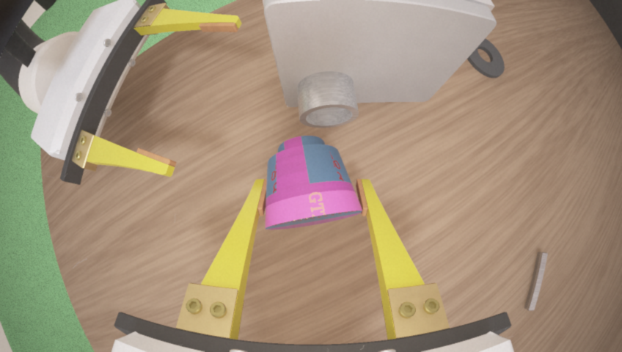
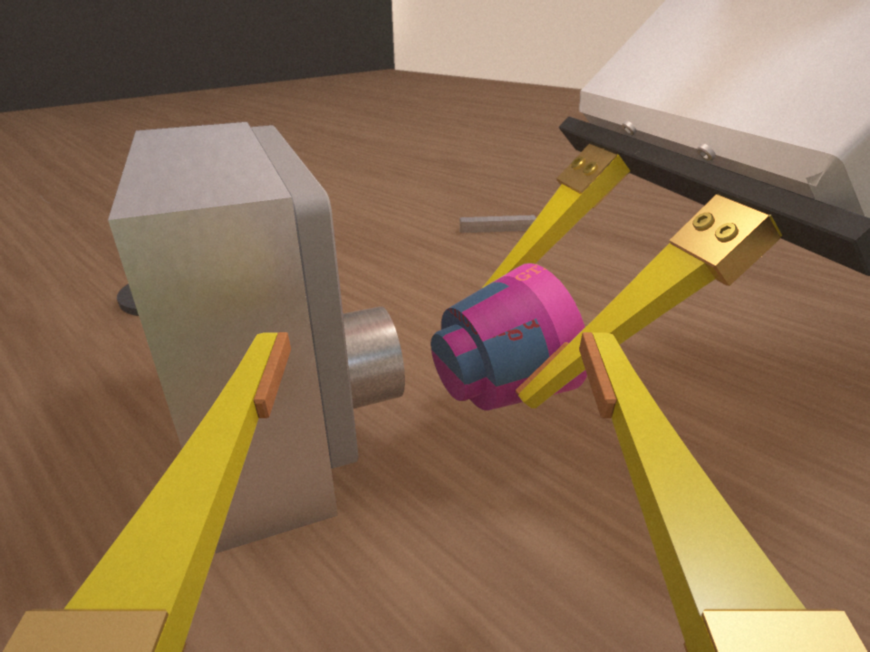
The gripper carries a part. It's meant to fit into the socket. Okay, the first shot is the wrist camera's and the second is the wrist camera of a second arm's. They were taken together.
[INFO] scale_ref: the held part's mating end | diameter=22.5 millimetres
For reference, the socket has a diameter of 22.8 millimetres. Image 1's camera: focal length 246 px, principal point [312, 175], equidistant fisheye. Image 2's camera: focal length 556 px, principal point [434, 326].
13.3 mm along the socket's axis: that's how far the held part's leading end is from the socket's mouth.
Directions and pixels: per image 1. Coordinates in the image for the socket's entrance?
[329, 117]
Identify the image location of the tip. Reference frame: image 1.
[300, 145]
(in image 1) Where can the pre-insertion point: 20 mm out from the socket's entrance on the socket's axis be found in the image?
[333, 156]
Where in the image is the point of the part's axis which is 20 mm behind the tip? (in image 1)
[308, 186]
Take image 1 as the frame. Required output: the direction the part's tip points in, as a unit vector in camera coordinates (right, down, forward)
[-0.17, -0.95, 0.26]
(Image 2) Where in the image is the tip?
[447, 367]
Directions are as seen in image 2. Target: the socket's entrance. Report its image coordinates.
[389, 351]
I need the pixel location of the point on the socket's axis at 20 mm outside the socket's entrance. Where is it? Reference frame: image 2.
[448, 338]
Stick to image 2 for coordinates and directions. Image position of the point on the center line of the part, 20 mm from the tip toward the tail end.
[503, 344]
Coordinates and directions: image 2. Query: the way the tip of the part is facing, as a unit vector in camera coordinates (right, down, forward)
[-0.88, 0.33, -0.33]
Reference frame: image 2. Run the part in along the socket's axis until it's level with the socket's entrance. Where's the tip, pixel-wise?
[405, 377]
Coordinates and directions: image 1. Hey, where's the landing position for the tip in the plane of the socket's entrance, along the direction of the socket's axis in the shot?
[299, 119]
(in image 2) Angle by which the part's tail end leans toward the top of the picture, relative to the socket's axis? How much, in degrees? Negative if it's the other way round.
8.0
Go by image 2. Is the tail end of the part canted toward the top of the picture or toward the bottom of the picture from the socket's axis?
up
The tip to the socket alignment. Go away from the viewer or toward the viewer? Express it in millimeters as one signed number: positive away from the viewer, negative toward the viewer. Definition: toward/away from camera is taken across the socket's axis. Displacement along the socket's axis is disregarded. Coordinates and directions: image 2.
11.9
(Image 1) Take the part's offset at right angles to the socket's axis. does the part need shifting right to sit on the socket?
yes
